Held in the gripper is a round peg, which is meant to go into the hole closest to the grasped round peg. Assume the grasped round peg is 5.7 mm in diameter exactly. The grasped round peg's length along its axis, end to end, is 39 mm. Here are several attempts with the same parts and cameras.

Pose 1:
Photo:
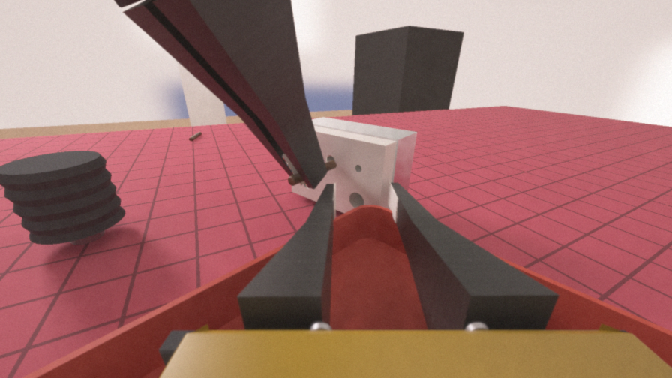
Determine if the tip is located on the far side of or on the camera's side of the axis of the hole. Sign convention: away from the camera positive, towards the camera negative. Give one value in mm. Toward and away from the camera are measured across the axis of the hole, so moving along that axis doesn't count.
-3

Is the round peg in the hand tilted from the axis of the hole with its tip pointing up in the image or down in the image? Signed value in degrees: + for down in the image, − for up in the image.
0

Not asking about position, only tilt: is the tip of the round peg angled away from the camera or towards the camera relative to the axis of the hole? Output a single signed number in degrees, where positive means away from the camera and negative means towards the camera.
0

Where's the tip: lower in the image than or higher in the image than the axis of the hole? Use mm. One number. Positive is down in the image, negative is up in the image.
3

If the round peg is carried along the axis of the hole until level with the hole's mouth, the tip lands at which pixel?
(334, 163)

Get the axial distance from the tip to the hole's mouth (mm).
1

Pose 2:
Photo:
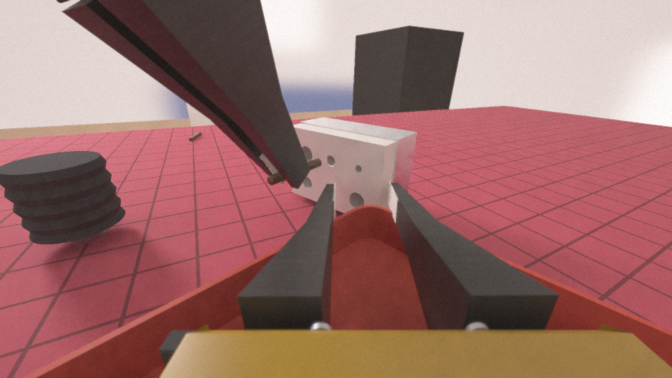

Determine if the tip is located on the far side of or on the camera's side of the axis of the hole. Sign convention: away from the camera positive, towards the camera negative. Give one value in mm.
0

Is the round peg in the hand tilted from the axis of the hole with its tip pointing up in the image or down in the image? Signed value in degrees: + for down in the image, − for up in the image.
0

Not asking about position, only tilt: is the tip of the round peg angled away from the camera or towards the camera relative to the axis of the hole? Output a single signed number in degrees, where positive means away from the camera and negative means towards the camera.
-3

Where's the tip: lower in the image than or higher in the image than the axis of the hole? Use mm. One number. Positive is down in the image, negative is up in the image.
-2

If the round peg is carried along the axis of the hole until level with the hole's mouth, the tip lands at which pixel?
(329, 158)

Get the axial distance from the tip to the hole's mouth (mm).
10

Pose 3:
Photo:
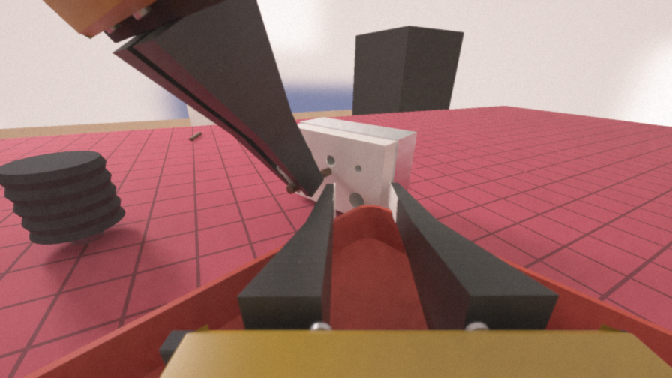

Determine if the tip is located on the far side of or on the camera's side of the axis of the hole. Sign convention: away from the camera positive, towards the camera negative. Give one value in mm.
4

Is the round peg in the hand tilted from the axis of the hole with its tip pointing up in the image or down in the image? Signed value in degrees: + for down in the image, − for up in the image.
-1

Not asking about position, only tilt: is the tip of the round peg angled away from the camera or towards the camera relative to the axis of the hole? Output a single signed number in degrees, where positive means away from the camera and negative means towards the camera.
2

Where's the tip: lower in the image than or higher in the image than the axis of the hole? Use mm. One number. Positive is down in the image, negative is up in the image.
6

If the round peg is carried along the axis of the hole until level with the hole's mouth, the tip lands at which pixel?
(329, 171)

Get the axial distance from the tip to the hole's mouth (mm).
1

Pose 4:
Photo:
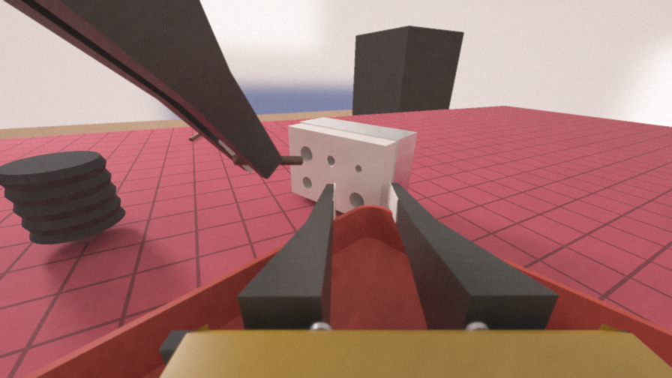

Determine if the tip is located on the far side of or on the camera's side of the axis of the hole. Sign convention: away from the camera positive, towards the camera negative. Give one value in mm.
-3

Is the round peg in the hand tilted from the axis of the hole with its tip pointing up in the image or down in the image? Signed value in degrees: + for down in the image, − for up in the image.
17

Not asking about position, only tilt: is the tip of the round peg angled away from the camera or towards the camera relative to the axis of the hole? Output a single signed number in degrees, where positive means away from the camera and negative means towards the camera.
-11

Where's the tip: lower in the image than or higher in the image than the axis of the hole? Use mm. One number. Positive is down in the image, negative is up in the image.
-6

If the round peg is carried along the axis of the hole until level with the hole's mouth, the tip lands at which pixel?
(330, 151)

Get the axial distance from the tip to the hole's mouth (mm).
27

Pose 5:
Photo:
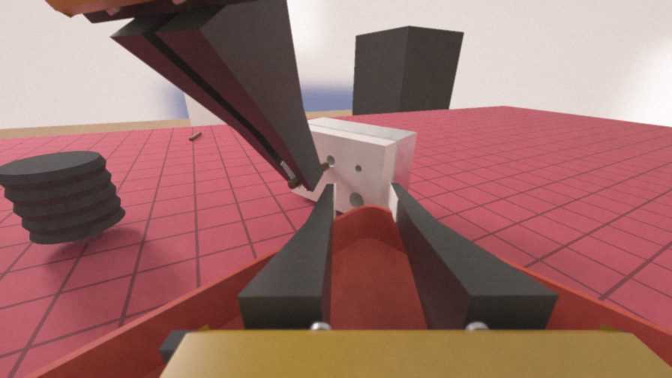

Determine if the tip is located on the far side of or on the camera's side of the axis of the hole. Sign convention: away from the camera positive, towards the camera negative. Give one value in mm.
5

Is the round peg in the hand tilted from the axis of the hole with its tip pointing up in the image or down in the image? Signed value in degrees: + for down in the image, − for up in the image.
-4

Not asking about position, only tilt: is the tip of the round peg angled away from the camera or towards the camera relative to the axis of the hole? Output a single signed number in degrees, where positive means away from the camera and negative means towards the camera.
7

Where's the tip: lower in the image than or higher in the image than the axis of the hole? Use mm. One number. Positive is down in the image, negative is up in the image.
2

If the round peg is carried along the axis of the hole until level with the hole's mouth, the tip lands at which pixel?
(327, 165)

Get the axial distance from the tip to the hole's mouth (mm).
0

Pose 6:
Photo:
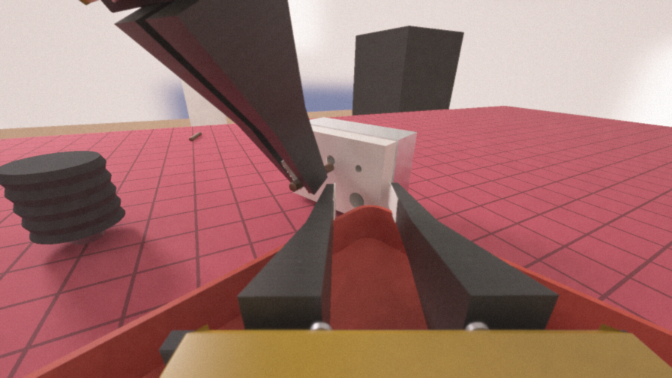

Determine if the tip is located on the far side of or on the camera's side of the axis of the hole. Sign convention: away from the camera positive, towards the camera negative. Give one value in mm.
-1

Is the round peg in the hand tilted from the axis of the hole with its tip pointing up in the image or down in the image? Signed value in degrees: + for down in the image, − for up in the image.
-4

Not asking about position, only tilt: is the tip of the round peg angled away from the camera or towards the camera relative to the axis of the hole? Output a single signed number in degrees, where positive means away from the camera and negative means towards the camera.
3

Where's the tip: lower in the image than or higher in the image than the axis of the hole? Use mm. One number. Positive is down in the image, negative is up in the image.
4

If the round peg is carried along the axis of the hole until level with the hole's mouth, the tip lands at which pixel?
(333, 165)

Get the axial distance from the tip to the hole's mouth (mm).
2

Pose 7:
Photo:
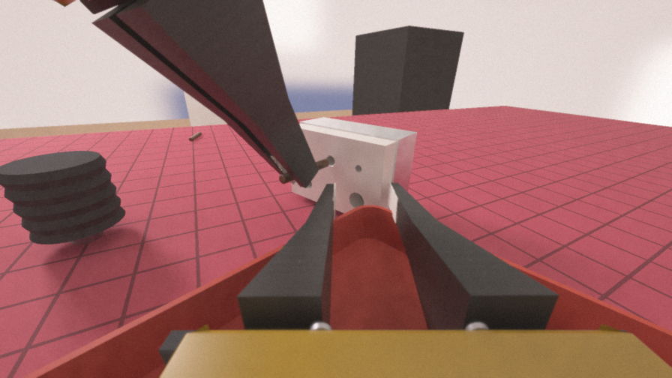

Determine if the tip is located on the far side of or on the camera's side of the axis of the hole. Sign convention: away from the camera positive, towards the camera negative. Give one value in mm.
0

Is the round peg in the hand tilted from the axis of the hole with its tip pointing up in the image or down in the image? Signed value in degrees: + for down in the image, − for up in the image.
0

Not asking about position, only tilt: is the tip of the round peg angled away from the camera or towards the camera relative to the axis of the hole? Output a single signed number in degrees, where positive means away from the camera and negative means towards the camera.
0

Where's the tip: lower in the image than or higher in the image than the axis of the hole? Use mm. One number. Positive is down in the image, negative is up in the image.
0

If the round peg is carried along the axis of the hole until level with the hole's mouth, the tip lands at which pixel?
(330, 161)

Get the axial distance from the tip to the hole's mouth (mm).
4

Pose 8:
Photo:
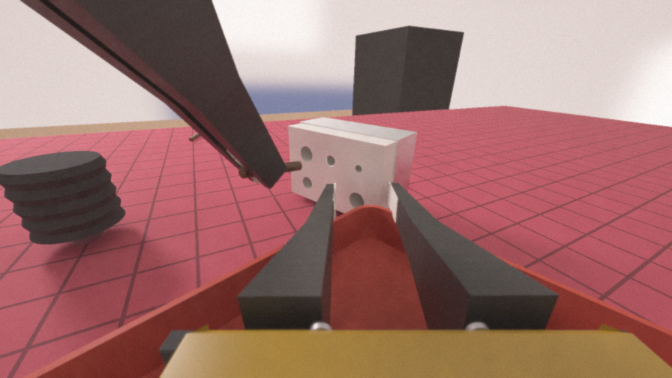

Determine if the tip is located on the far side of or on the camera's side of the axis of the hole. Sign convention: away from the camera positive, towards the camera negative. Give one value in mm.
-2

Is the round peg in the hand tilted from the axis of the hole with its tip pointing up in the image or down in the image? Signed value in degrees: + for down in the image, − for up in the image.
9

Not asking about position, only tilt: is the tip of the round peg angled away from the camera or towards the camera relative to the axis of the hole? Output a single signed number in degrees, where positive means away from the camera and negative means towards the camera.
5

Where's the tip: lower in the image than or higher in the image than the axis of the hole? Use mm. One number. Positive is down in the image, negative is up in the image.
-4

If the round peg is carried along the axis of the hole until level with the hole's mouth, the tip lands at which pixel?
(330, 154)

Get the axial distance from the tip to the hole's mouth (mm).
29
